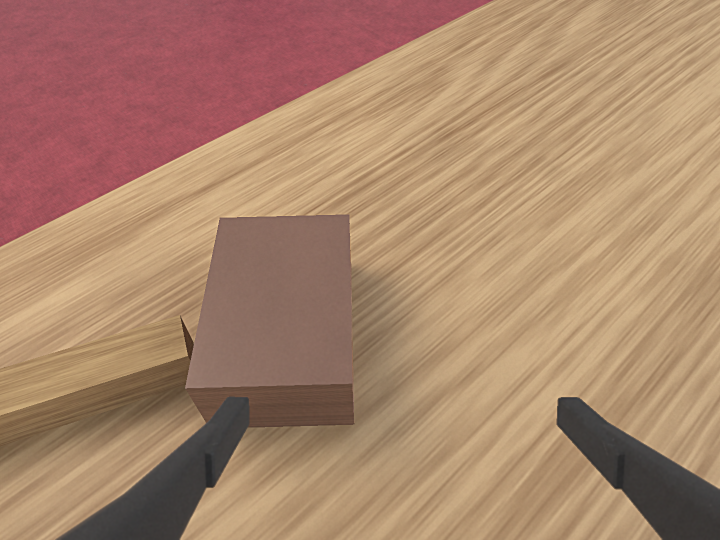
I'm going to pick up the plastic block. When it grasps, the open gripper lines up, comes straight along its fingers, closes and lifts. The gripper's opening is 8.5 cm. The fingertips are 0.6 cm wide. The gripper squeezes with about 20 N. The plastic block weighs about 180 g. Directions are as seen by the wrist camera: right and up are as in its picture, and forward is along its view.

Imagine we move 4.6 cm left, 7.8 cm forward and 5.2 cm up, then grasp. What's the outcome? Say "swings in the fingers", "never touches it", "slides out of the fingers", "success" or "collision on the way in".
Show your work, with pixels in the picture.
Open fingertips: (180, 240) and (378, 239)
Their height above the table: 4.7 cm
Way in: clear.
Between the pads: nothing. They close 1.0 cm to the side of it.
Answer: never touches it

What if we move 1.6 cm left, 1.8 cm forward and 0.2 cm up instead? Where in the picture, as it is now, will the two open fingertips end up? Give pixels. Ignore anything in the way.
(212, 387) and (484, 388)

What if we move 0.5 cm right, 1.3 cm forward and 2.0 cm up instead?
(277, 332) and (557, 332)

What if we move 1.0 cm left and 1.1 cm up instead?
(214, 370) and (521, 370)

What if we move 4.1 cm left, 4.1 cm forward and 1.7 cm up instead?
(159, 333) and (397, 333)

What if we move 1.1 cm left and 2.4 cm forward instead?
(233, 390) and (495, 390)

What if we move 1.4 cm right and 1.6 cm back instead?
(293, 428) and (637, 428)

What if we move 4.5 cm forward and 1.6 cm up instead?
(275, 333) and (509, 333)
